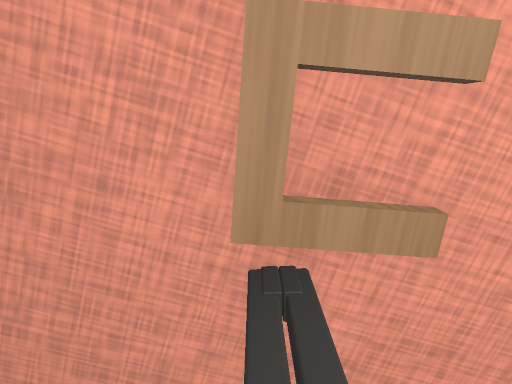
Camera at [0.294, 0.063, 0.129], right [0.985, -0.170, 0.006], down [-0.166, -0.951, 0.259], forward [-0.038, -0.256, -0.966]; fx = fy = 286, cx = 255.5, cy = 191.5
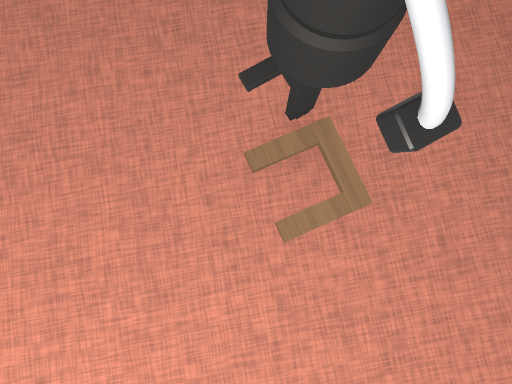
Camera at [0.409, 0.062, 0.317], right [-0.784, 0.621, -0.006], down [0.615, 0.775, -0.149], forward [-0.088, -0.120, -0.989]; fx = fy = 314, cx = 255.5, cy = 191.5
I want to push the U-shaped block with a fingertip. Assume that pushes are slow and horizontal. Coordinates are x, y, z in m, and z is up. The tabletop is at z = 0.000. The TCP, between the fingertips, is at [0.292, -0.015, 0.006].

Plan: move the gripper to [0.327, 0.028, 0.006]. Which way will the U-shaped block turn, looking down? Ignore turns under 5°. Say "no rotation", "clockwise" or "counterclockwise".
counterclockwise

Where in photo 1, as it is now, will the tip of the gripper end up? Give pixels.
[340, 181]

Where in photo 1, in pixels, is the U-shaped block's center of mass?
[329, 139]

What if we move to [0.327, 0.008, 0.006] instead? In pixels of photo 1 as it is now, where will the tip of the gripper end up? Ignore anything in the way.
[344, 223]
